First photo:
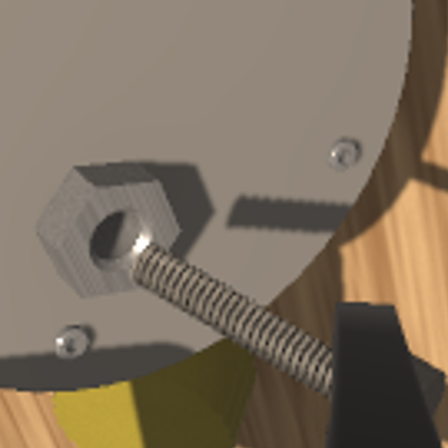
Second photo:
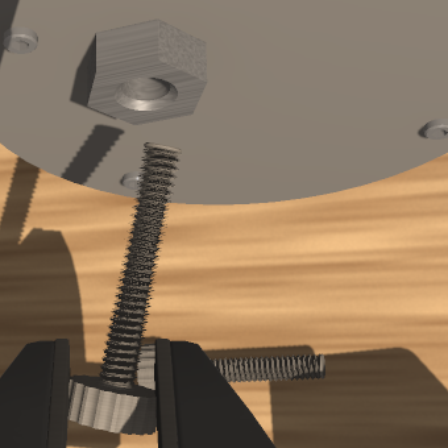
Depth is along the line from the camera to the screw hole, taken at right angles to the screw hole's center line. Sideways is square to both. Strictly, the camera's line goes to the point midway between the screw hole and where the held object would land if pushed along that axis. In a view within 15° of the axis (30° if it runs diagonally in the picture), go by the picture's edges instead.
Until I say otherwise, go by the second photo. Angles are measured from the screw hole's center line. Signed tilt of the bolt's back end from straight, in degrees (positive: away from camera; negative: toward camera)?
+23°
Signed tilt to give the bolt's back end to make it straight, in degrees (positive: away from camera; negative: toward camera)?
-23°
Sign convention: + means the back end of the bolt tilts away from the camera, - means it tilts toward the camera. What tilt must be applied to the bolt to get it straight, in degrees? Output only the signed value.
-23
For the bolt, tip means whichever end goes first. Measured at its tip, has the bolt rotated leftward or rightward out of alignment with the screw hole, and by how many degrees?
Rightward, 12°
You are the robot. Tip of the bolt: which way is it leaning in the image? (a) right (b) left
a
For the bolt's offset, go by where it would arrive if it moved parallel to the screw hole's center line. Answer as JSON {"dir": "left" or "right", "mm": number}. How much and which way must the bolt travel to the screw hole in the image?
{"dir": "left", "mm": 2}
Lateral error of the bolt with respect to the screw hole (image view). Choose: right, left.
Right
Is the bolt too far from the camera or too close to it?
Too close to the camera, by 2 mm.
